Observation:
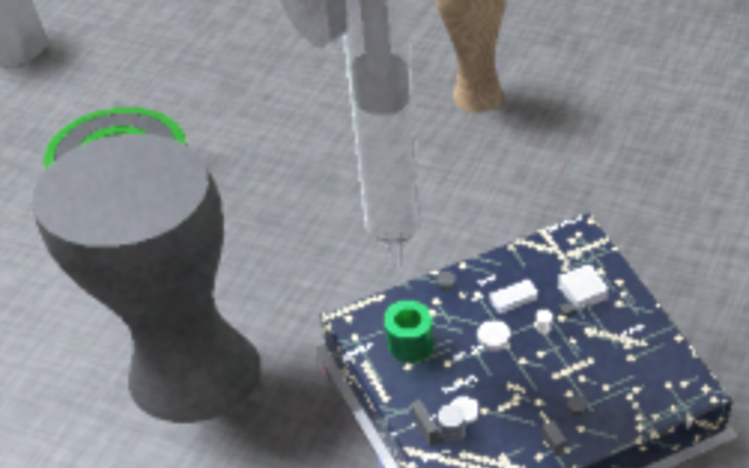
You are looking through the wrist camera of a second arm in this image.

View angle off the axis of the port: 42 deg
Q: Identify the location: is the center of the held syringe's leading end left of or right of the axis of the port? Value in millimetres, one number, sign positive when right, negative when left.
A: -1.0
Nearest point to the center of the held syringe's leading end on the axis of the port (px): (401, 266)
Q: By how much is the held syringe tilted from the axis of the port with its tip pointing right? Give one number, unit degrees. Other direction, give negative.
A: -2
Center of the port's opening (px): (408, 319)
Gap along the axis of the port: 17.2 mm
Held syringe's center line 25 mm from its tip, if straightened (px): (384, 174)
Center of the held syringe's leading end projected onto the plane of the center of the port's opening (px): (403, 315)
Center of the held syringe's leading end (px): (396, 262)
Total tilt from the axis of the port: 2 deg
